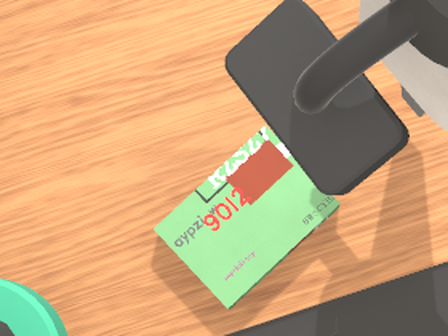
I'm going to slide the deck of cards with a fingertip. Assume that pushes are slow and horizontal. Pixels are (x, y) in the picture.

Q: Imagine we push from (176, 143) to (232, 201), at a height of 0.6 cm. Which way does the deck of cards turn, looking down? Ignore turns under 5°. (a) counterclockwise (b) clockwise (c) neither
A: c
